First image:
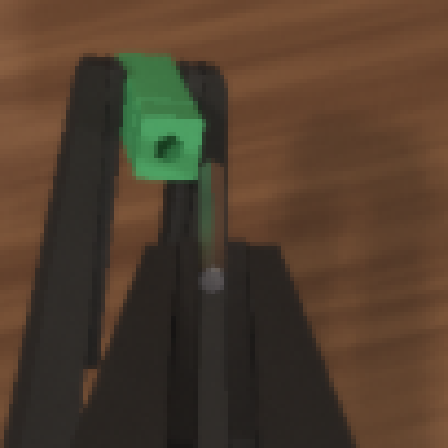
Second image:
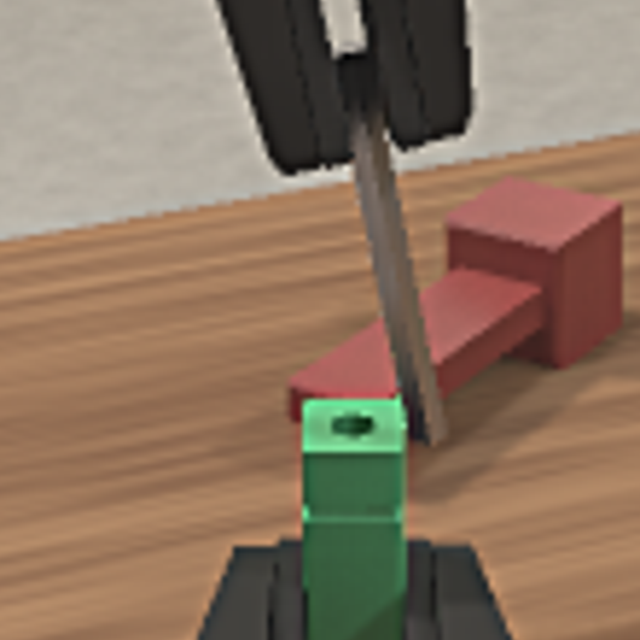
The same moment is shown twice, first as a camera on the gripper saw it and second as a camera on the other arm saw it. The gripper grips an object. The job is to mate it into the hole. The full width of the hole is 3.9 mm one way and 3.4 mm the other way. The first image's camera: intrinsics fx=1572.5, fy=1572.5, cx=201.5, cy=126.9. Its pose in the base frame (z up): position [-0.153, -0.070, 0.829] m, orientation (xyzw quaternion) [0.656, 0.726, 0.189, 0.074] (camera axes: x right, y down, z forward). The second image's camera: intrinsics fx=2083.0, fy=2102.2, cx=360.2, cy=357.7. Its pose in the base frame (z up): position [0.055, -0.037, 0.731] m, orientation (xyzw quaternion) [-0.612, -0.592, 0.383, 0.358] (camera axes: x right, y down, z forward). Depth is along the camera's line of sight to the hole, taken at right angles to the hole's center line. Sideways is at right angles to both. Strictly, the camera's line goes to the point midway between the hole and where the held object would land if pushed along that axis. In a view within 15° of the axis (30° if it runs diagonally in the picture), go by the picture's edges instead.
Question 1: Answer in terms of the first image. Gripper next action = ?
Swing the object's tail end 9.3 degrees right and 6.0 degrees farther from the camera, pivoting on its tip. Turn it 7.6 degrees clockwise, as seen from its tail end. Move the object 3.5 mm left and 5.0 mm closer to the camera. Then push it straight in.
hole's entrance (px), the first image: (169,148)
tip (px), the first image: (211,172)
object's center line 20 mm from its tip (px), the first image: (212,240)
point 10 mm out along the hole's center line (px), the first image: (183,182)
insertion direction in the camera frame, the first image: [-0.18, -0.37, 0.91]
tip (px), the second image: (427,437)
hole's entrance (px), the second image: (353,425)
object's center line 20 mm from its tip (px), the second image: (376,187)
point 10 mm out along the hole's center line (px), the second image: (352,303)
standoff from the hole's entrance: 0.4 mm
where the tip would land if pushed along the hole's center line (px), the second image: (427,442)
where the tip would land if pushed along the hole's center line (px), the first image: (211,170)
